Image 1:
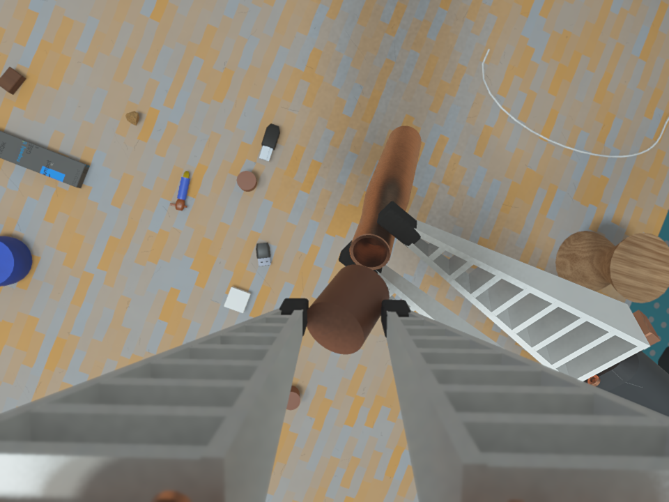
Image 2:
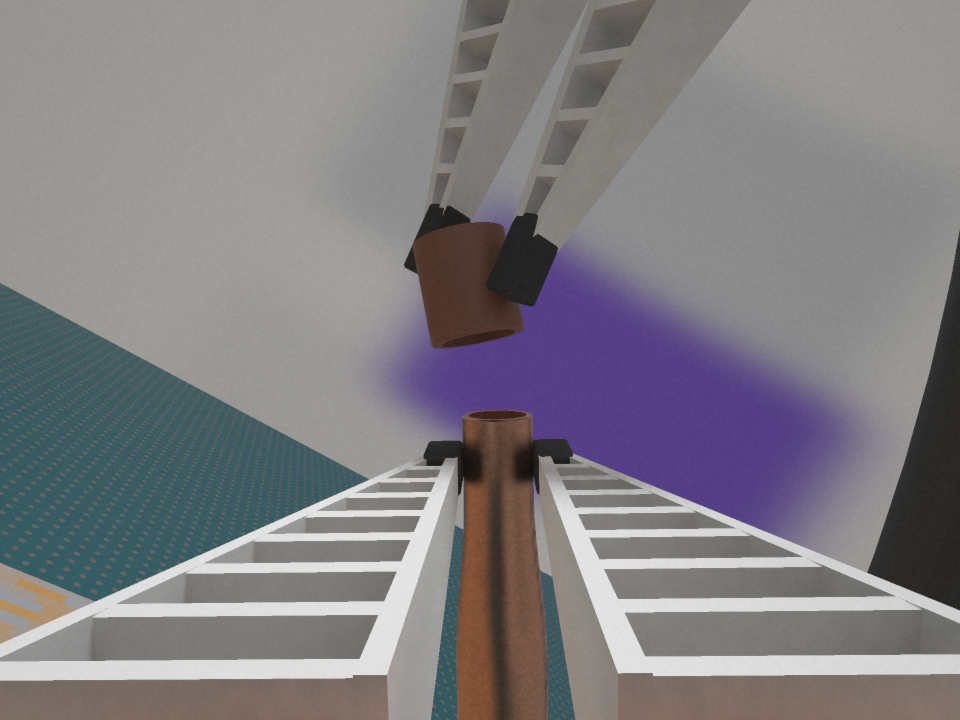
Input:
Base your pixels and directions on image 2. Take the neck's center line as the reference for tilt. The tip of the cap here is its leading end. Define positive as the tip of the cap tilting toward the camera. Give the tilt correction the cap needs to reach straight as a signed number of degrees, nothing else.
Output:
-9
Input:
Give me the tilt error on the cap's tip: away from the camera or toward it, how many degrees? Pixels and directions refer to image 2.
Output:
Toward the camera, 9°
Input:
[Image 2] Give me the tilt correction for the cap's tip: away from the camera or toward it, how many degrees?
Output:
Away from the camera, 9°
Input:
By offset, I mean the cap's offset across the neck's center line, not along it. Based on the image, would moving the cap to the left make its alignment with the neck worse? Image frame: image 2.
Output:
Yes
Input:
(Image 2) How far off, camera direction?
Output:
3.3 mm too close to the camera.
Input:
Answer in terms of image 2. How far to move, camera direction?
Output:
3.3 mm away from the camera.
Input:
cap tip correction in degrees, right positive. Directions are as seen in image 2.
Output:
-10
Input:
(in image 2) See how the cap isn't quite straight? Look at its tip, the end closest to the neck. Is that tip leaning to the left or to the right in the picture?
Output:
Right
